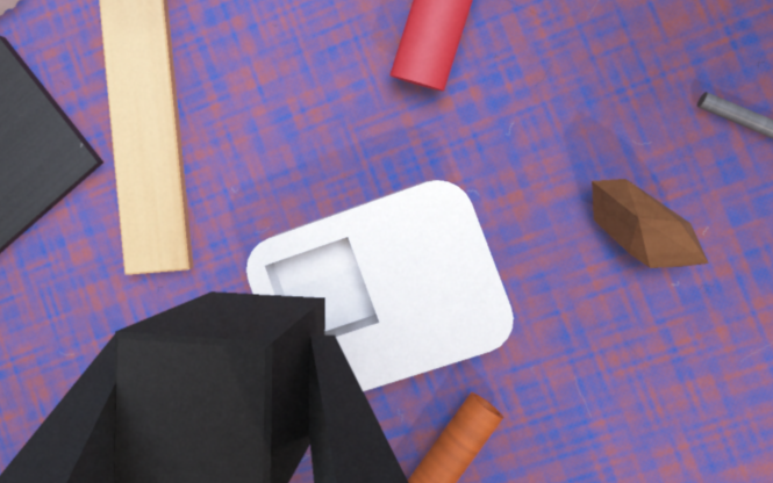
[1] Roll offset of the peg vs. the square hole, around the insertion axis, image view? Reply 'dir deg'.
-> cw 20.7
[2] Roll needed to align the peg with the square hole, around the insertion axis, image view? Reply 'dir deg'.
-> ccw 20.7
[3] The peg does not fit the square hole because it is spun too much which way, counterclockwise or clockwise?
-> clockwise
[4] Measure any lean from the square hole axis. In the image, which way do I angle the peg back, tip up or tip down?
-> Tip up
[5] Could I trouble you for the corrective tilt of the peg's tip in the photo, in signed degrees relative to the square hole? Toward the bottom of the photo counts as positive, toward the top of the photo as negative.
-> -2.1°
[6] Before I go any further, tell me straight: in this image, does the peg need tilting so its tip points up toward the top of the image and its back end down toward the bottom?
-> Yes
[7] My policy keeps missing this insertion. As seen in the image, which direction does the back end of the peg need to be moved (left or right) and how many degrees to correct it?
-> Right, 4.5 degrees
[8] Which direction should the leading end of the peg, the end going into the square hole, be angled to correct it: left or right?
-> left
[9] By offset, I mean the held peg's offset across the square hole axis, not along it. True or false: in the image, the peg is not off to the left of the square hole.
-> False
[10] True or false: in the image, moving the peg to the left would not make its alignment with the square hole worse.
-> False
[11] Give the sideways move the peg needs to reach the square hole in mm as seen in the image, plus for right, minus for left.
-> +3.8 mm
